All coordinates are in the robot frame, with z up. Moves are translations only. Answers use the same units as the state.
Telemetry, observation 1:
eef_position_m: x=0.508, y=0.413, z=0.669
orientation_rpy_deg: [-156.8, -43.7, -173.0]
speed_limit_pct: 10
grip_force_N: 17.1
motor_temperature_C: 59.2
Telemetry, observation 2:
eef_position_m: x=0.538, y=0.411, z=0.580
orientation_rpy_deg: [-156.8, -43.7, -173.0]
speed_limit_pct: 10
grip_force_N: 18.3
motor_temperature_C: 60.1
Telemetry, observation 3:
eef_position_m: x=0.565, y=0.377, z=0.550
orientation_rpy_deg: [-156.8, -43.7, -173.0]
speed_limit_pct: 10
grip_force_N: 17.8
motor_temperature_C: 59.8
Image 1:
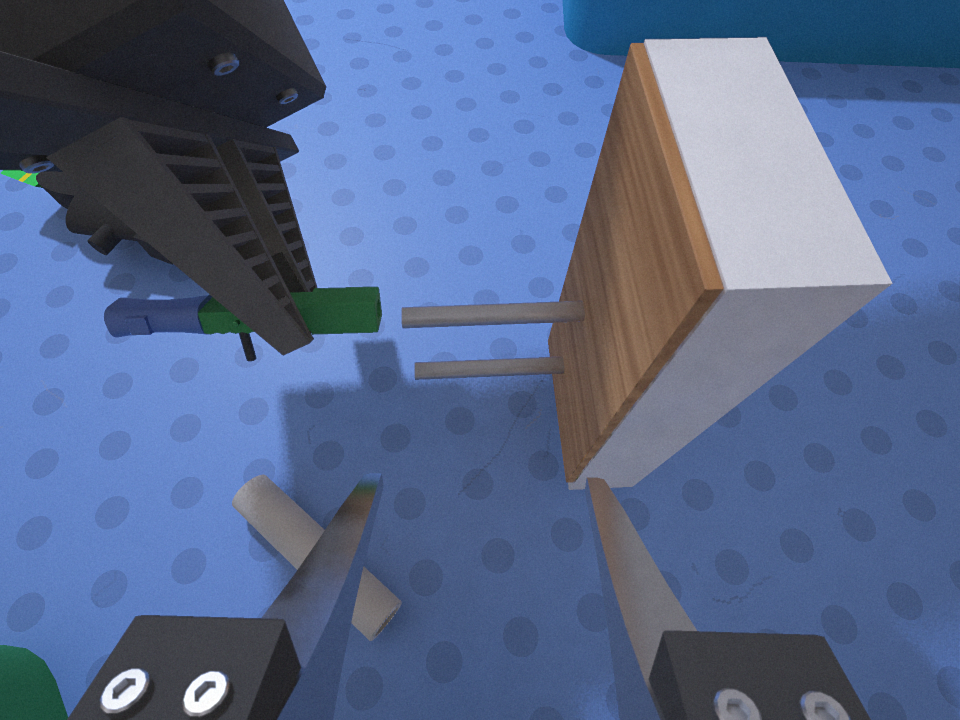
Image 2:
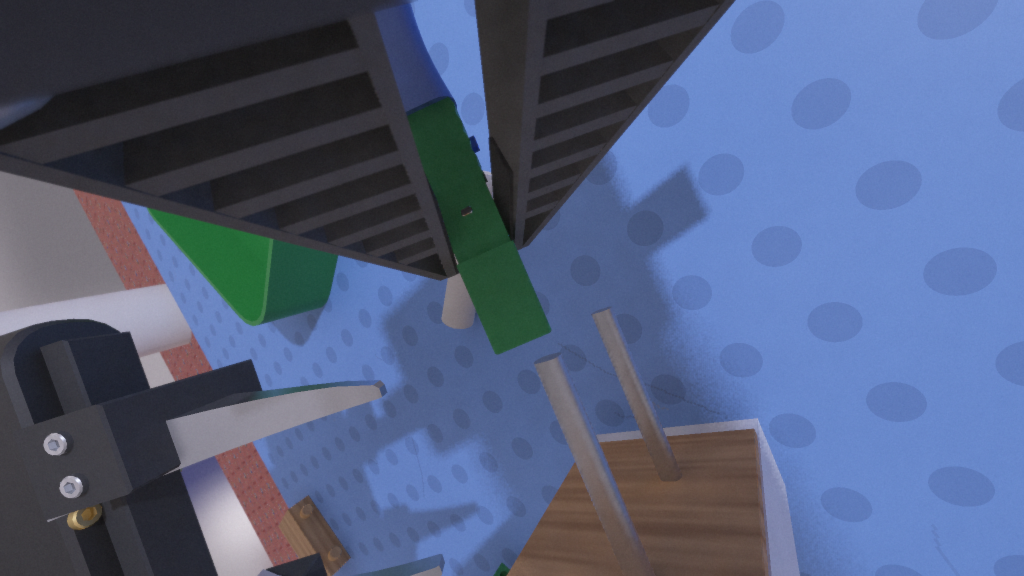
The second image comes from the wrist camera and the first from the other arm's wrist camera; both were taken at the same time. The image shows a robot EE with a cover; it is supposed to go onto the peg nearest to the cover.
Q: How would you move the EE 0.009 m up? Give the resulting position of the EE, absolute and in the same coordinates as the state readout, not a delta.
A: x=0.565, y=0.377, z=0.559

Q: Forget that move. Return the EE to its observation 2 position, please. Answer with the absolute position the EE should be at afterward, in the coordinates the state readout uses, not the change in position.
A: x=0.538, y=0.411, z=0.580
